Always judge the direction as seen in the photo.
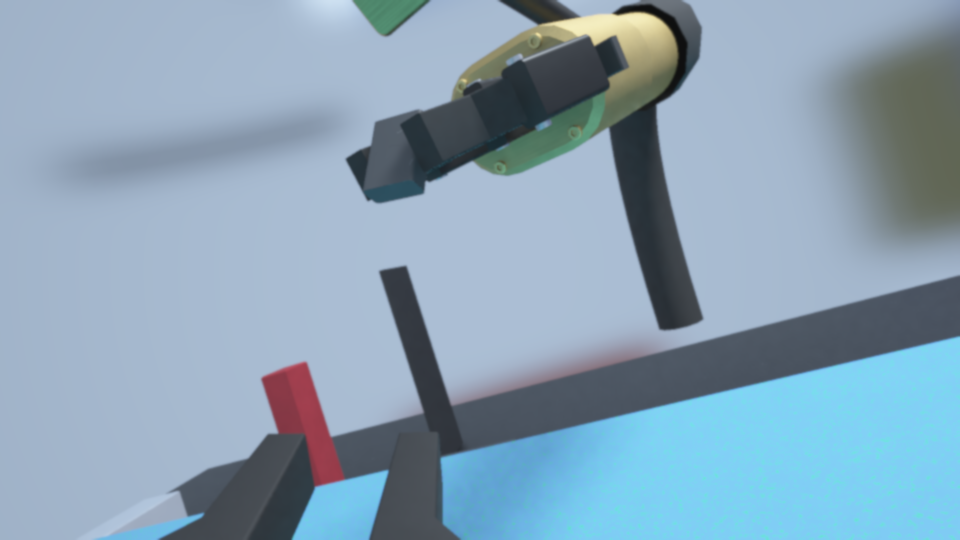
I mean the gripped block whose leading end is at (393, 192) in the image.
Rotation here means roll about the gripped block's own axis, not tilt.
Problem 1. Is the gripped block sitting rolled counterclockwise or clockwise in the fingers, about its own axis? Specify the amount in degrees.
17° clockwise
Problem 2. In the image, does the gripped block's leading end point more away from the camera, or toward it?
toward
